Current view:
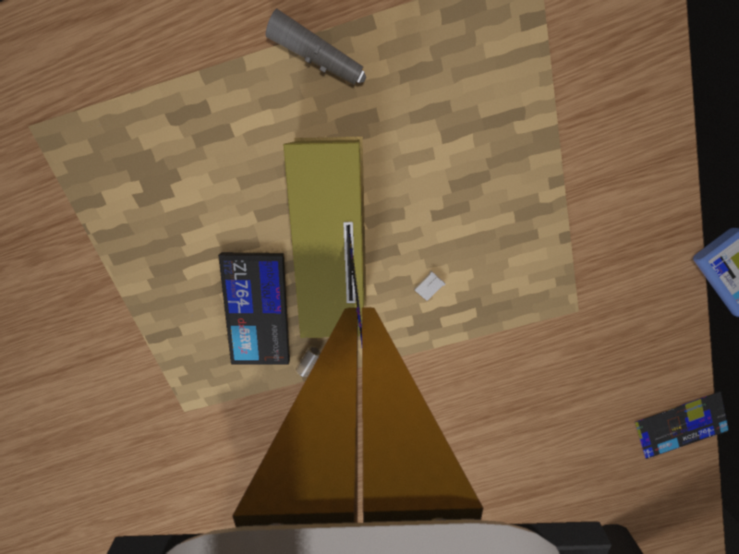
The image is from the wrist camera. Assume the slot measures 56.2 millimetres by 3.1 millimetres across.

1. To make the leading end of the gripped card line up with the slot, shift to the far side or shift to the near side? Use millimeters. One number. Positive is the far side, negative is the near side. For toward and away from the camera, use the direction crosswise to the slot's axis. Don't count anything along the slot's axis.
0.8
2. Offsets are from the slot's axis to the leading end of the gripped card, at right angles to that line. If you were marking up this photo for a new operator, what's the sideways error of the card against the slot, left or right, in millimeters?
Right, 4.3 mm
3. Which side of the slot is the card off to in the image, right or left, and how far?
Right, 4.3 mm
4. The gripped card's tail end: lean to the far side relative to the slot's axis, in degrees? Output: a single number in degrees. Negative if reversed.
-6
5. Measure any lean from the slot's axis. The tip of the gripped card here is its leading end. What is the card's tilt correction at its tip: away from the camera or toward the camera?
The tip needs 6° toward the camera.
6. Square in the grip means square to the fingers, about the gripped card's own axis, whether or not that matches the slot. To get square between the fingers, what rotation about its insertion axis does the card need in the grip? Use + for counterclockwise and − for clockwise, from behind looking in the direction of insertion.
-5°
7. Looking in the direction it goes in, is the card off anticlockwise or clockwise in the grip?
anticlockwise
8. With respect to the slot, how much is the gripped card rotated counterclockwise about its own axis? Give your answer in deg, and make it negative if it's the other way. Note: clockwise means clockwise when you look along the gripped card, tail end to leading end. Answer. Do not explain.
5
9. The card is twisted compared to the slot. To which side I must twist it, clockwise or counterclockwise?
Clockwise
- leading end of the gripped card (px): (355, 276)
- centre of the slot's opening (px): (349, 264)
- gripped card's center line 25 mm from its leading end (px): (356, 287)
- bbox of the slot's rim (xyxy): [345, 224, 353, 301]
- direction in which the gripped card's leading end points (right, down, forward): [-0.06, -0.25, 0.97]
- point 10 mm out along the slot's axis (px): (349, 268)
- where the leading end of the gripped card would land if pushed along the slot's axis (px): (355, 263)
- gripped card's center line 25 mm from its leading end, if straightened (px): (354, 291)
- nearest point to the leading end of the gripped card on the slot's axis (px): (348, 277)
